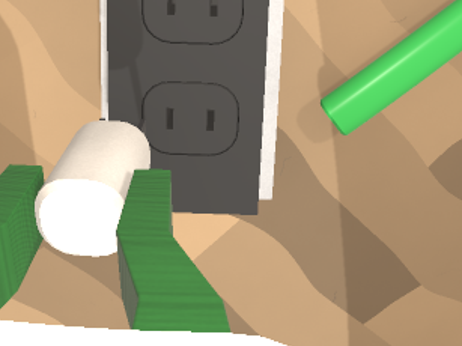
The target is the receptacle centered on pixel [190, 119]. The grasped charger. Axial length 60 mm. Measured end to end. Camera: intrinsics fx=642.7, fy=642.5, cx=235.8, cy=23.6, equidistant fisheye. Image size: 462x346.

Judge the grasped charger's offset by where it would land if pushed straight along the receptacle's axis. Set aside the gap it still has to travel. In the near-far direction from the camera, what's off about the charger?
It's too far from the camera.

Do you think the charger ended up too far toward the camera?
No

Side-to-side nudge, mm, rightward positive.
19.3 mm
